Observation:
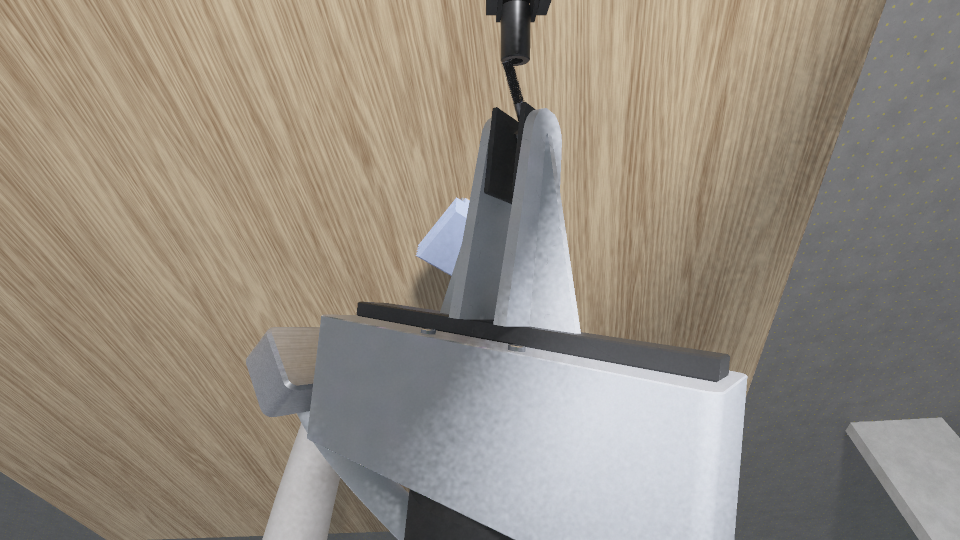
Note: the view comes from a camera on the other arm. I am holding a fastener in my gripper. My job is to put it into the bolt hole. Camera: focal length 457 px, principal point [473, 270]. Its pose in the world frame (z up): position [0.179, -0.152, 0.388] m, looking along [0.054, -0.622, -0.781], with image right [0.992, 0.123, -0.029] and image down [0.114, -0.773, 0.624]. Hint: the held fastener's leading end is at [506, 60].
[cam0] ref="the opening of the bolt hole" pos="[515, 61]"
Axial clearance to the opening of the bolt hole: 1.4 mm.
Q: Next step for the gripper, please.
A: Swing the fastener's back end 17° left and 25° closer to the camera, pivoting on its leading end. Move the fastener 2.8 mm right and 4.6 mm farther from the camera. Then slide it straight in.
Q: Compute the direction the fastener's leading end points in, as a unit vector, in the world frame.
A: [-0.45, 0.88, -0.16]
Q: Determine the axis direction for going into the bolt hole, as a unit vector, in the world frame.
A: [-0.12, 0.82, -0.56]
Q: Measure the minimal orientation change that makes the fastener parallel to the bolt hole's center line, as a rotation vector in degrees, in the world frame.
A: [-21, -14, -16]
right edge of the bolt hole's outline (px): [523, 60]
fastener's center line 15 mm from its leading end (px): [519, 106]
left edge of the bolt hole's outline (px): [507, 61]
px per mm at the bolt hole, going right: 3.0
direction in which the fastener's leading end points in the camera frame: [-0.33, -0.83, -0.44]
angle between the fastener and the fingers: 39°
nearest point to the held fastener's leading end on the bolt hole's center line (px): [515, 65]
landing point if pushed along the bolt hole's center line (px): [506, 56]
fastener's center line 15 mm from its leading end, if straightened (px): [506, 107]
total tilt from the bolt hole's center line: 30°
